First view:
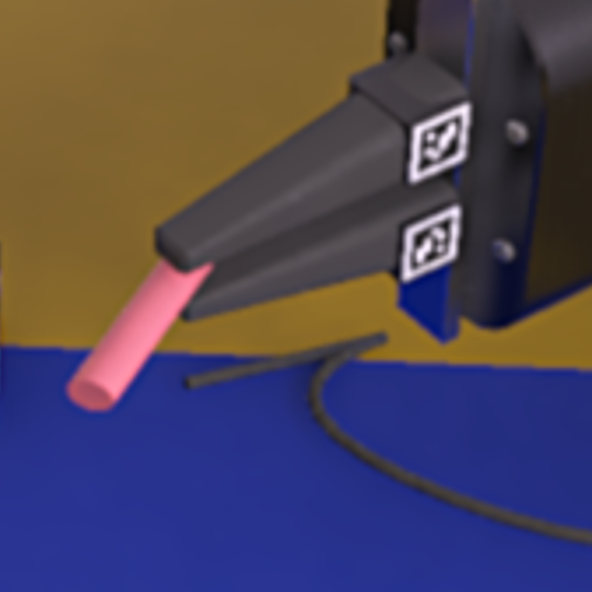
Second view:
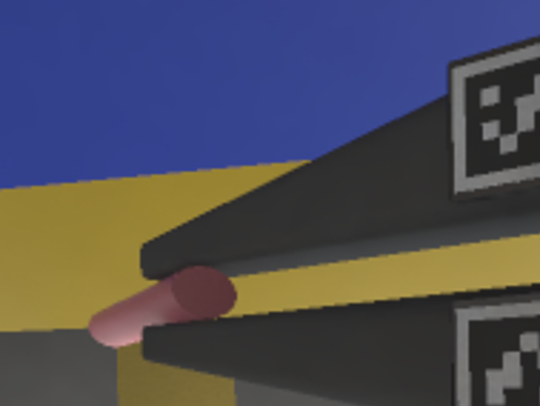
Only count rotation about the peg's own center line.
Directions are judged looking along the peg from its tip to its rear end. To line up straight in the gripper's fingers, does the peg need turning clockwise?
Yes
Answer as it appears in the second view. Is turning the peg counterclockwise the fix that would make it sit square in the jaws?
Yes
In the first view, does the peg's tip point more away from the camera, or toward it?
Toward
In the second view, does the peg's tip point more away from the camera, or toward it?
Away
